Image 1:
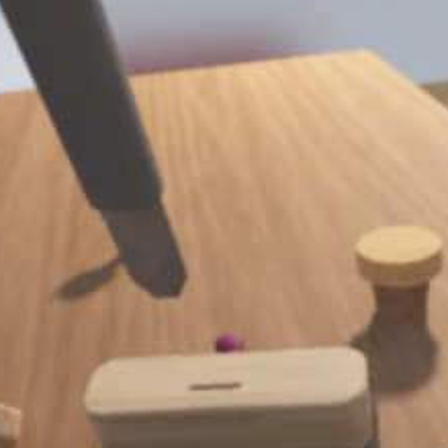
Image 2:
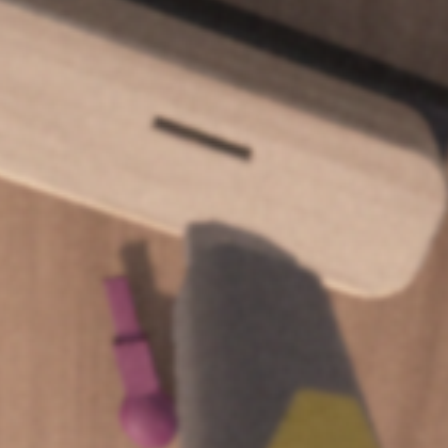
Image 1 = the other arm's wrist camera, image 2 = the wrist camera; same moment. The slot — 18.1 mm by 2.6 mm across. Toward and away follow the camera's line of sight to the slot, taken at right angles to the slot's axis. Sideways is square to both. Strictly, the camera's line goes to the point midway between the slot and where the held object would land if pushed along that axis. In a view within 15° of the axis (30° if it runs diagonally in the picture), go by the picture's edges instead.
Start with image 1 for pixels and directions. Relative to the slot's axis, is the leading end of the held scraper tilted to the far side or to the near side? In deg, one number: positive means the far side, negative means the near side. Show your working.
If it were straight, the held scraper would be seen about 58° from end-on
It's seen about 52° from end-on
Its tail end leans 58 - 52 = 6° to the near side, so its leading end points to the far side
Answer: 6
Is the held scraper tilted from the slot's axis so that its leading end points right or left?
Right
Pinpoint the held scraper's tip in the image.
(168, 297)
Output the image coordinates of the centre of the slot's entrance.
(215, 386)
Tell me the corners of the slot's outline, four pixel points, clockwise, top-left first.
(189, 385), (241, 382), (240, 387), (188, 390)
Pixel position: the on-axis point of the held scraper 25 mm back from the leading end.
(139, 226)
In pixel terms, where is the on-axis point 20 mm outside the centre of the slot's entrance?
(200, 340)
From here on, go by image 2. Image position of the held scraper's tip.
(237, 229)
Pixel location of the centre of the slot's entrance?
(203, 138)
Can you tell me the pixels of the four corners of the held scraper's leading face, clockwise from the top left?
(215, 219), (261, 233), (259, 238), (213, 224)
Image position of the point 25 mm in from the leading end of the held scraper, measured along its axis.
(247, 281)
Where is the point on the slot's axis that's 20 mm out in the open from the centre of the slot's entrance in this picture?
(203, 178)
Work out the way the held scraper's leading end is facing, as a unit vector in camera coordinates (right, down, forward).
[-0.13, -0.39, 0.91]
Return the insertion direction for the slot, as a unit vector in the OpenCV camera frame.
[-0.09, -0.48, 0.88]
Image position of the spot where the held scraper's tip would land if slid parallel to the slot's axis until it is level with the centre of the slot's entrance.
(234, 148)
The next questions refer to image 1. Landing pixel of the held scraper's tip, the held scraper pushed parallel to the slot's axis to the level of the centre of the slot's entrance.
(199, 387)
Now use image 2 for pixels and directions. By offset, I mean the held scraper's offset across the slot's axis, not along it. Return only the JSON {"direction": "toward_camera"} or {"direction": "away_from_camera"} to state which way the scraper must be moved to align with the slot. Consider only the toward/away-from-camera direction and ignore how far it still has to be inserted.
{"direction": "toward_camera"}
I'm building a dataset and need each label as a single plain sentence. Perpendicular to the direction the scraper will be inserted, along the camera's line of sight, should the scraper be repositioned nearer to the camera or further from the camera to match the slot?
It should be repositioned nearer to the camera.
